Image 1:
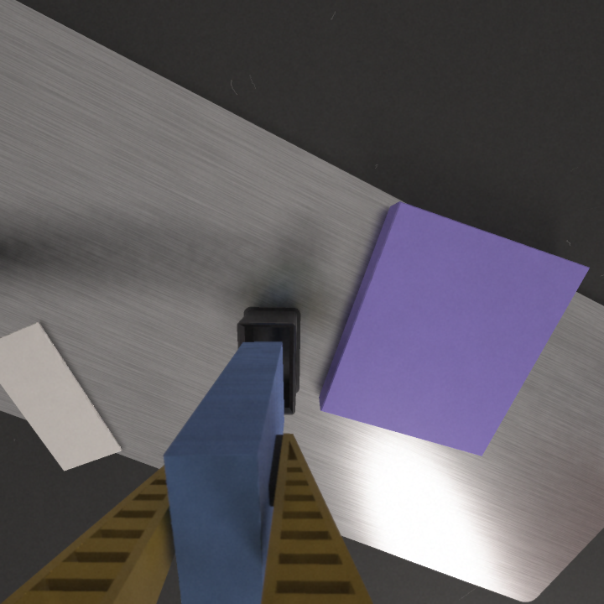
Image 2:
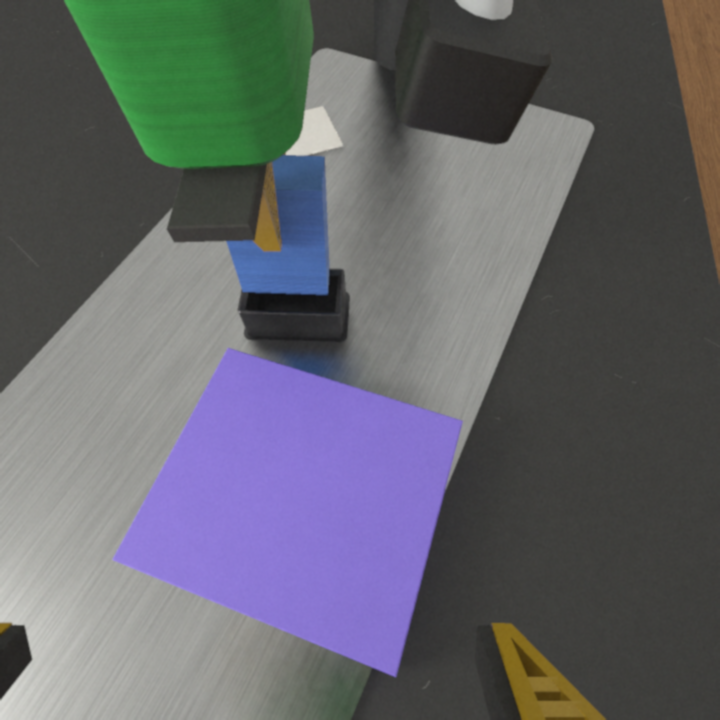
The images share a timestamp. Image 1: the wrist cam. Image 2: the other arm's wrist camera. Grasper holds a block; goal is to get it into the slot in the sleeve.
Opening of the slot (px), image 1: (267, 370)
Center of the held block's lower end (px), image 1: (264, 382)
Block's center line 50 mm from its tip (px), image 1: (235, 479)
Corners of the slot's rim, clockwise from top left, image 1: (243, 328), (289, 328), (289, 410), (246, 409)
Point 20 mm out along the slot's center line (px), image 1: (260, 394)
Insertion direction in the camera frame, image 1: [0.00, -0.21, 0.98]
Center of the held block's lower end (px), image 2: (286, 278)
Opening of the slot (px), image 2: (292, 289)
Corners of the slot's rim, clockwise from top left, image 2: (251, 270), (338, 273), (335, 309), (244, 307)
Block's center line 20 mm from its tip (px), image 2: (282, 250)
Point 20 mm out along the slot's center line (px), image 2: (285, 264)
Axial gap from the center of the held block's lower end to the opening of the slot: 9.4 mm
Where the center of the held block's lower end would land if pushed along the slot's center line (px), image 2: (289, 289)
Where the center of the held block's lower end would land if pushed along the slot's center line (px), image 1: (267, 372)

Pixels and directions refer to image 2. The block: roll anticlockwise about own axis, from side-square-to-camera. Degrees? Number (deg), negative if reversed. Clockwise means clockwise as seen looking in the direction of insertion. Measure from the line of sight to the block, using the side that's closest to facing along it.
-13

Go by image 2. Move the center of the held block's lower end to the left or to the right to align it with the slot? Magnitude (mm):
Right, 1.1 mm

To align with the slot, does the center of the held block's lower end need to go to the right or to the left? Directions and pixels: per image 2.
Right

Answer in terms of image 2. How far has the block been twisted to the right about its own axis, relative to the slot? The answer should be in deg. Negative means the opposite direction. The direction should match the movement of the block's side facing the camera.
+1

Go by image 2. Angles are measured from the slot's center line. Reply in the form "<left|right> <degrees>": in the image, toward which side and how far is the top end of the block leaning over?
right 2

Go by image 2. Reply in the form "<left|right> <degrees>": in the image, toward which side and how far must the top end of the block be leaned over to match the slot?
left 2
